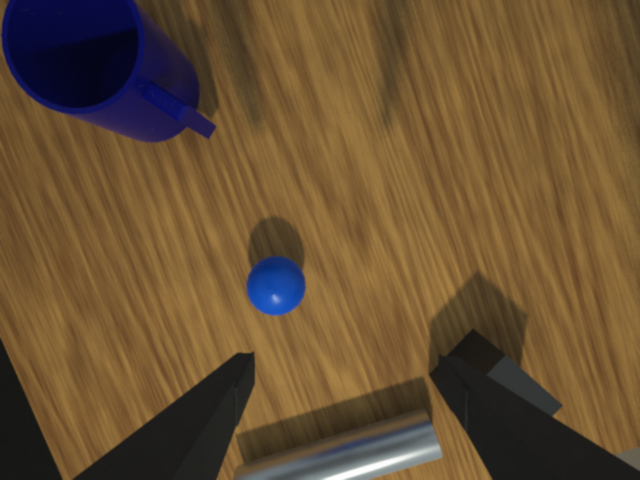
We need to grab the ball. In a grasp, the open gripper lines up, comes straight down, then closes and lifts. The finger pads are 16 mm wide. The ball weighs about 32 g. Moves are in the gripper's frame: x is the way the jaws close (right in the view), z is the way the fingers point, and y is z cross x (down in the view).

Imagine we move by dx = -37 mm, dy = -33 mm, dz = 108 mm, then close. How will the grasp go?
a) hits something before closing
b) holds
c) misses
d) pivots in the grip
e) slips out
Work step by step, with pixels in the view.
Open fingertips: (233, 260) and (344, 262)
Their height above the table: 33 mm
Way in: clear.
The fingers overlap it by 9 mm from their tips.
They meet a corner or a slope.
That's too steep for friction to hold.
Answer: e

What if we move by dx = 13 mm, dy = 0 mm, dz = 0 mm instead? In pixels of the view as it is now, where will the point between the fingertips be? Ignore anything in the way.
(374, 369)

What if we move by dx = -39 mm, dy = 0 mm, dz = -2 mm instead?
(261, 369)

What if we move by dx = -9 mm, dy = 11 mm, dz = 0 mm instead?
(325, 391)

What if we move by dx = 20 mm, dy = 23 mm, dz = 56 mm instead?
(372, 364)

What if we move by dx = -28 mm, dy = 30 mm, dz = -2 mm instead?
(284, 433)

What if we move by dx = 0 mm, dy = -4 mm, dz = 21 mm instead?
(343, 344)

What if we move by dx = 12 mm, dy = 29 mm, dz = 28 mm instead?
(364, 398)

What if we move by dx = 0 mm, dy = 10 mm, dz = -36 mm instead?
(351, 441)
